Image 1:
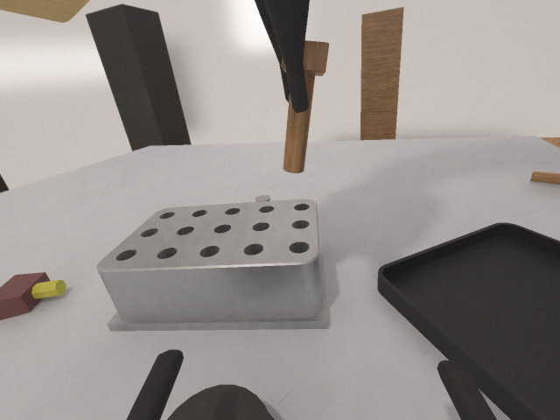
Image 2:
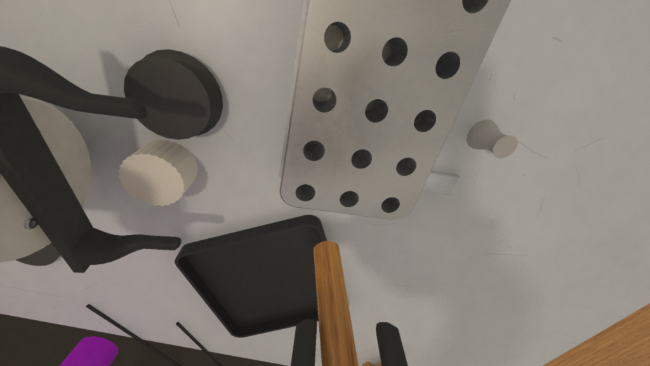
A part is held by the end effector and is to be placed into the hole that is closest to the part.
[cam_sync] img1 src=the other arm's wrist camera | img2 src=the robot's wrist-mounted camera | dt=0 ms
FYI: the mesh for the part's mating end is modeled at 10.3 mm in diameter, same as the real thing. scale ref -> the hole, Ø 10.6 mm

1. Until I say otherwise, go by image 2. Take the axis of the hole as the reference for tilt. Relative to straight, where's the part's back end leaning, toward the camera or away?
It's leaning away from the camera.

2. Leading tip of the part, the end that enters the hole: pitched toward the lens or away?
Toward the lens

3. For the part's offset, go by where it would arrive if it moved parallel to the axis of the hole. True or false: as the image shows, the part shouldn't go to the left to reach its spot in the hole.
False

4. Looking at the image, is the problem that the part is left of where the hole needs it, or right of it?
It's right of it.

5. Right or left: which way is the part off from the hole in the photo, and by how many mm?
Right, 8.1 mm

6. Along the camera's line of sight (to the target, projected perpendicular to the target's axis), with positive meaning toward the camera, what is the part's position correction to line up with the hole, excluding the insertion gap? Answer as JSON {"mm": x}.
{"mm": 2.1}

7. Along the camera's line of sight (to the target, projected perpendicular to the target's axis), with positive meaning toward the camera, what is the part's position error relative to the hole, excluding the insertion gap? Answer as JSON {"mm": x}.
{"mm": -2.1}
